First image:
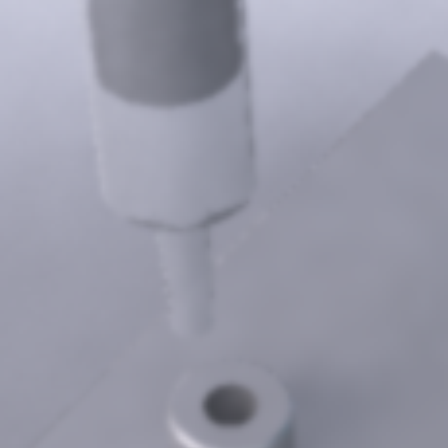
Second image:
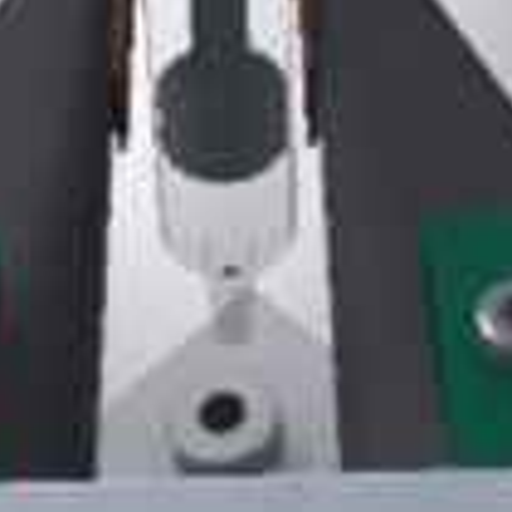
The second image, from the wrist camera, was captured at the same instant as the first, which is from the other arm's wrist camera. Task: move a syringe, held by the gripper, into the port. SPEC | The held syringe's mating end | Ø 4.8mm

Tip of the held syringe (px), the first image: (192, 322)
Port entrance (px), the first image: (230, 405)
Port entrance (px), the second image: (222, 412)
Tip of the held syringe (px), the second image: (232, 331)
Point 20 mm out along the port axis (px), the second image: (191, 286)
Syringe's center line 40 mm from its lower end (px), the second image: (219, 34)
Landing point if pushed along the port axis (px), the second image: (245, 387)
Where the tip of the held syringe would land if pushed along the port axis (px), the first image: (196, 390)
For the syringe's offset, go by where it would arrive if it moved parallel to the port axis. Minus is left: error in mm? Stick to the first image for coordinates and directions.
-3 mm
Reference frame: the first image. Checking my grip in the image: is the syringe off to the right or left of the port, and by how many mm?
Left, 3 mm
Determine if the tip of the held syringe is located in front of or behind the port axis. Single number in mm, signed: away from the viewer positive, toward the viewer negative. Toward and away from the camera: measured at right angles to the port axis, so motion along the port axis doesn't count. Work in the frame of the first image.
2
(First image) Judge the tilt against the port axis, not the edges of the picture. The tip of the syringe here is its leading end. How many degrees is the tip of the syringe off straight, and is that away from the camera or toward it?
6.4°, toward the camera
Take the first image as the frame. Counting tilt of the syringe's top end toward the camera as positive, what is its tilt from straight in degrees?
-6.4°
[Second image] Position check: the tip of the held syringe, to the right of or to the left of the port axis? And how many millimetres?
Right, 3 mm
